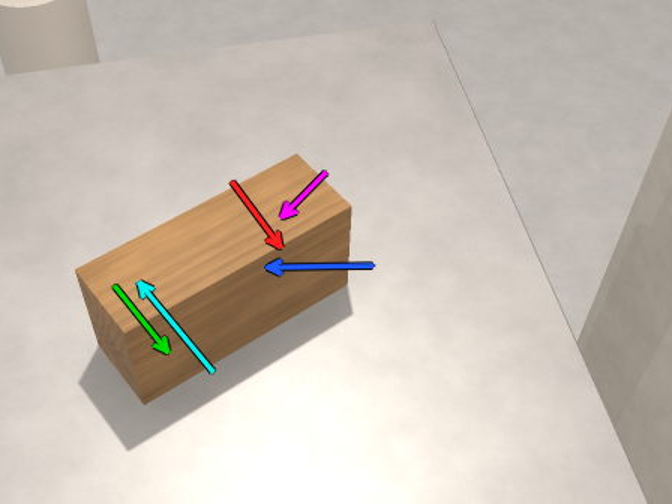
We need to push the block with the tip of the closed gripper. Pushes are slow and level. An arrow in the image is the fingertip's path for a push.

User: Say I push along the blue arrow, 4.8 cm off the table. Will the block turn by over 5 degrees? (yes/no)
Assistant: yes
